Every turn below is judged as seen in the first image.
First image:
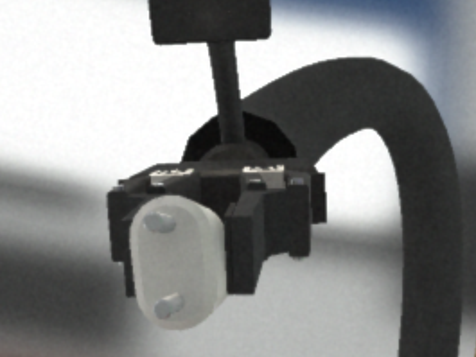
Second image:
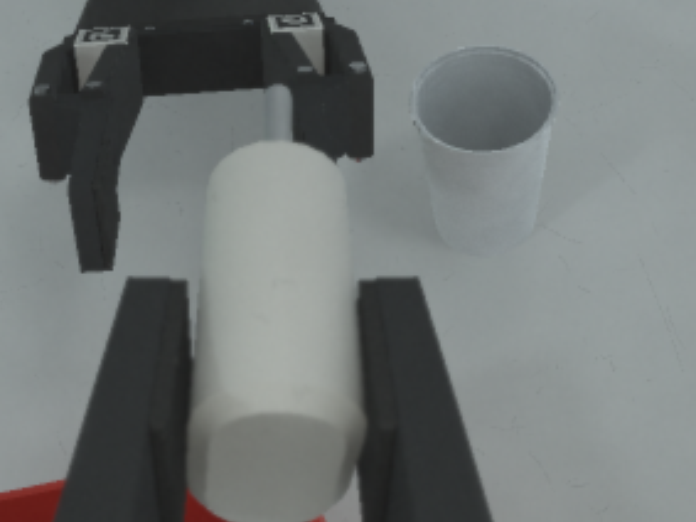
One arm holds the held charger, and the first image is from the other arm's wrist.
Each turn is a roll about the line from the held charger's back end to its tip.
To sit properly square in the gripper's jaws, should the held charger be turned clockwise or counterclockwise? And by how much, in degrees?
5° clockwise
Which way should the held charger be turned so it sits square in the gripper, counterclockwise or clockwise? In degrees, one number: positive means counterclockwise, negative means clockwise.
-5
